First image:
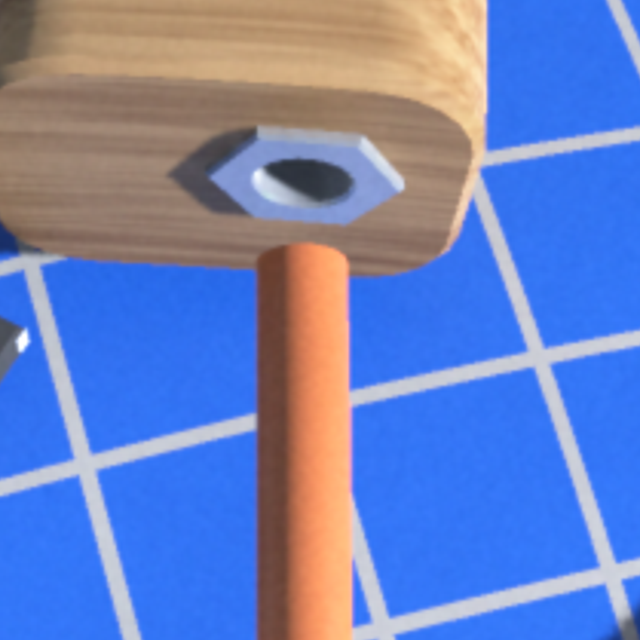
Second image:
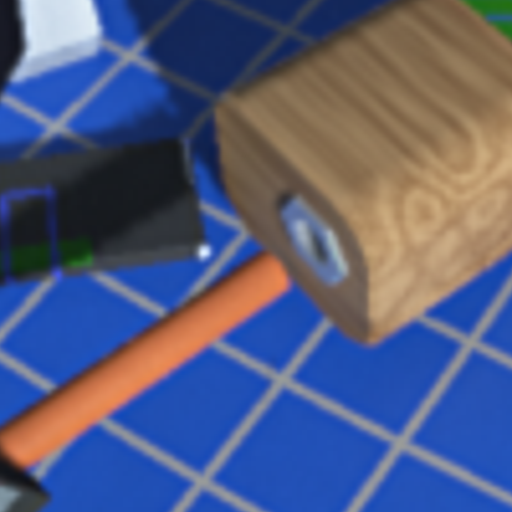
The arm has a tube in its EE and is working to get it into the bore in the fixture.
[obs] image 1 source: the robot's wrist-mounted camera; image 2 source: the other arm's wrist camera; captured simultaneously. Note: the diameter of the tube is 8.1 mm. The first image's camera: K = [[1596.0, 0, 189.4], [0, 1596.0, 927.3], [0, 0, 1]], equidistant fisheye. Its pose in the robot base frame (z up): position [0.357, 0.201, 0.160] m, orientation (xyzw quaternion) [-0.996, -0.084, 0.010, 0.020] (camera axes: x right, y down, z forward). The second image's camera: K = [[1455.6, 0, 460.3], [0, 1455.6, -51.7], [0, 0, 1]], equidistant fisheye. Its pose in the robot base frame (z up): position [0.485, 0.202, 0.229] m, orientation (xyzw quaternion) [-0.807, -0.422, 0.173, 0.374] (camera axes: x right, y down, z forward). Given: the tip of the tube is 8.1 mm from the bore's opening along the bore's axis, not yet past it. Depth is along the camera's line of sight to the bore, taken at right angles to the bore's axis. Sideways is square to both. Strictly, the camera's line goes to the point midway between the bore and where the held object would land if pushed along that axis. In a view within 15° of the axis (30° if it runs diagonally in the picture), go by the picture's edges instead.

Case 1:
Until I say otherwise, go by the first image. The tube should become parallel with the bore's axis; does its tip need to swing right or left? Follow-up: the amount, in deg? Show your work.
Tip at (301,264)
30 mm back along its center line: (304,581)
If it were straight, that would be at (281,581)
The difference has a component of 22.9 px right
At about 11.87 px/mm, that's 22.9 / 11.87 = 1.9 mm
Its tail end leans asin(1.9 / 30) = 4° that way, so its tip points left
So: Right, 4 deg
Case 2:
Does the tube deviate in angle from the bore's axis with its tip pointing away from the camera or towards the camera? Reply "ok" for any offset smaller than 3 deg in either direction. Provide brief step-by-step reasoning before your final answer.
If it were straight, the tube would be seen about 64° from end-on
It's seen about 63° from end-on
Its tail end leans 64 - 63 = 1° towards the camera, so its tip points away from the camera
So: ok
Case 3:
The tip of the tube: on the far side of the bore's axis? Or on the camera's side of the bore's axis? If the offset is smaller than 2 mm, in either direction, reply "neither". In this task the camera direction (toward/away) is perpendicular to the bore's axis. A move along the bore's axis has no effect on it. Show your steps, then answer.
The first image: tip at (301,264), bore at (304,183)
The second image: tip at (273,269), bore at (310,243)
Let g be the gap along the axis, d the offset away from the first image's camera, and s the offset to the right in the first image
s ≈ 0.2 mm
In the first image it looks 7.4 mm out along the axis: 0.87 g + 0.49 d = 7.4
In the second image it looks 0.5 mm across the axis (down is positive): 0.55 d + 0.84 s = 0.5
Solving: g = 8.2 mm, d = 0.6 mm
So: neither
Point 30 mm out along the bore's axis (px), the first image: (285,489)
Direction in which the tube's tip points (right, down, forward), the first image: [0.01, -1.00, 0.06]
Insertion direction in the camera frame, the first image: [0.07, -1.00, 0.04]
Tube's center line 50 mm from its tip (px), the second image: (31,435)
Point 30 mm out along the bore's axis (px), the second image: (165,333)
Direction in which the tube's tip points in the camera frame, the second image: [0.71, -0.44, 0.55]
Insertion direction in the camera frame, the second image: [0.75, -0.41, 0.51]
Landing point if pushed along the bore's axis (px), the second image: (311,246)
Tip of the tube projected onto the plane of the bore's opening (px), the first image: (306,187)
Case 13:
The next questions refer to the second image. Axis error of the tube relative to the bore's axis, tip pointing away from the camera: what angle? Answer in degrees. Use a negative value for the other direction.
3
